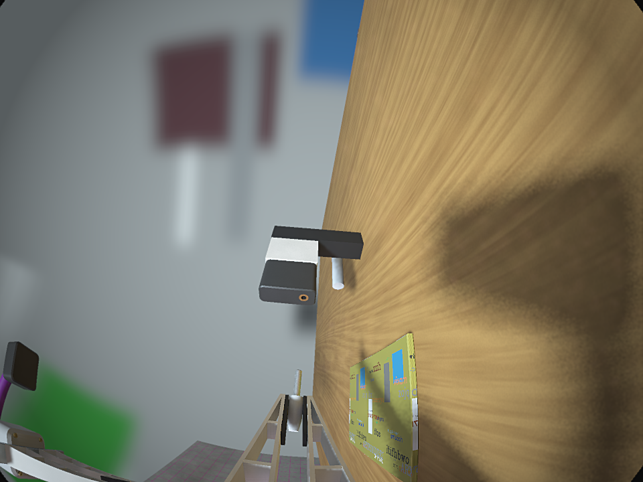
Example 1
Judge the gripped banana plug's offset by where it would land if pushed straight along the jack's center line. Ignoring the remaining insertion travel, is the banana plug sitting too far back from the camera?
No.
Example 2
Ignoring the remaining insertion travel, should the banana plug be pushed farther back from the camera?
Yes.
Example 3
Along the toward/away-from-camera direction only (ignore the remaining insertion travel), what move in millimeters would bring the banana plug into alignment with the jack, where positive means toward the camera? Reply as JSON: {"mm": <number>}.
{"mm": -3.0}
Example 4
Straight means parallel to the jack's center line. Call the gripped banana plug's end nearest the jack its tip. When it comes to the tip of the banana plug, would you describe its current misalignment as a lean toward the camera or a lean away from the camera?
Toward
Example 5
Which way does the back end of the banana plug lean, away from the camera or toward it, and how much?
Away from the camera, 6.2 degrees.
